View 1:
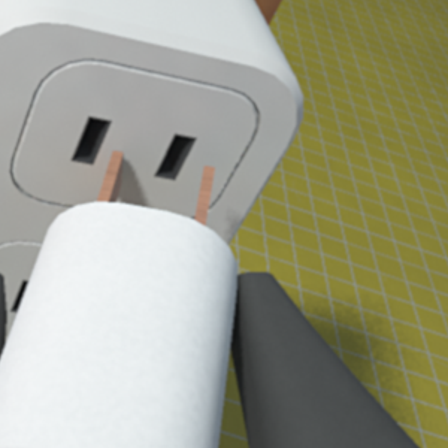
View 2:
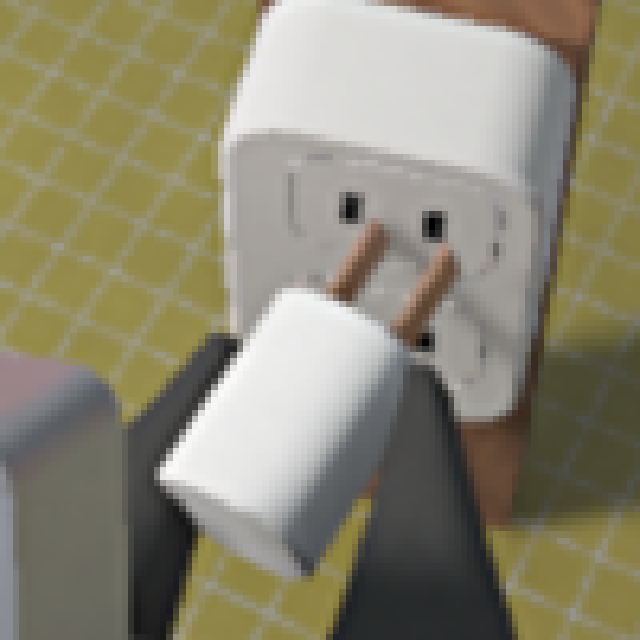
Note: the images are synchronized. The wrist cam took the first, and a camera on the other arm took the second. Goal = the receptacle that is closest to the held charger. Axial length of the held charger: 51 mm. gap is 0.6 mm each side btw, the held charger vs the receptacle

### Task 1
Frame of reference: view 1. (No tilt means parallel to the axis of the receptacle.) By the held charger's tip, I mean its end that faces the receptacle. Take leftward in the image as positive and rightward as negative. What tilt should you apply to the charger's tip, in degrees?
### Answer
18°
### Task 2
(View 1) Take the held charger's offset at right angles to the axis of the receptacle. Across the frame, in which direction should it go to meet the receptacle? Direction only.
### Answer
left
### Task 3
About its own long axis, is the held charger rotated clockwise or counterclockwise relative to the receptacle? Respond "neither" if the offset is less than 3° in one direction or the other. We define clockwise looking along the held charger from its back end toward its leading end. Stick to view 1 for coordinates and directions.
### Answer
counterclockwise
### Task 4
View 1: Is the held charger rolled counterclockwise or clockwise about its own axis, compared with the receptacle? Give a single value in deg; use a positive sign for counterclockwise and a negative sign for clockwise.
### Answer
17
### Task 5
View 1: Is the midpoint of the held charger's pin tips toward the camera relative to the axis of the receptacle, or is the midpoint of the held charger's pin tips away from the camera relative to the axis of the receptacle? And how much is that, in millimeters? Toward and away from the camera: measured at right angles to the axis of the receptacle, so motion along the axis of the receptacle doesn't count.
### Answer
away, 3.6 mm
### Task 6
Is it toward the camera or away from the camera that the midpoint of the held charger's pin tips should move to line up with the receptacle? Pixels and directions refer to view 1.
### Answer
toward
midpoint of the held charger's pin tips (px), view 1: (161, 173)
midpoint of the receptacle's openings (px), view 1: (133, 149)
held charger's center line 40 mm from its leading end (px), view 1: (101, 426)
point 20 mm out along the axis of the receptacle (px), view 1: (157, 253)
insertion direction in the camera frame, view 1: [-0.06, -0.64, 0.77]
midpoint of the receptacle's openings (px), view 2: (393, 217)
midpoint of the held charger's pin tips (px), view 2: (418, 242)
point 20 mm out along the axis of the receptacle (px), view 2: (360, 331)
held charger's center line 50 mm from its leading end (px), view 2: (235, 525)
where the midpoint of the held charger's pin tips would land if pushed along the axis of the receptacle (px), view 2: (421, 229)
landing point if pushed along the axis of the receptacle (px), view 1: (159, 162)
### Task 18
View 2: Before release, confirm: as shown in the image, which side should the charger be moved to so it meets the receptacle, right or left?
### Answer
Left
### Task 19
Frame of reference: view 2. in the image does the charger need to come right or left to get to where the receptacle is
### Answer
left
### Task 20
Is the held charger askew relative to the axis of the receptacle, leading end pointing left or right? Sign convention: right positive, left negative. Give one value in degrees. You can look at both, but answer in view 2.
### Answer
16
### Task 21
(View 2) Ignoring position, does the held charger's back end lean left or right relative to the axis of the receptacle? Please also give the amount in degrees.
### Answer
left, 16°
